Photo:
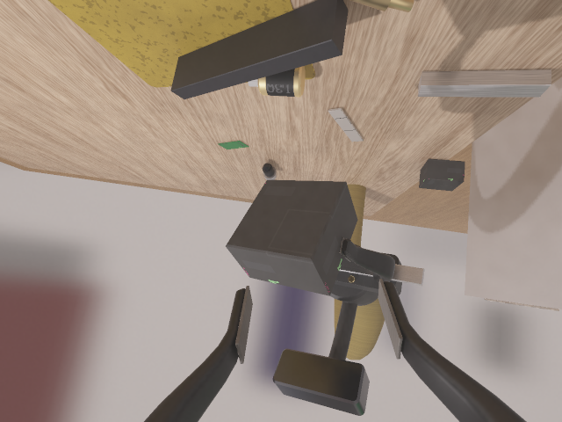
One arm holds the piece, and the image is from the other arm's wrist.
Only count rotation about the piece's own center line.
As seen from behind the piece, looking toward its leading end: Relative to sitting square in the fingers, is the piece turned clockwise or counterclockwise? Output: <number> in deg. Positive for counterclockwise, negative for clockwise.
2.1
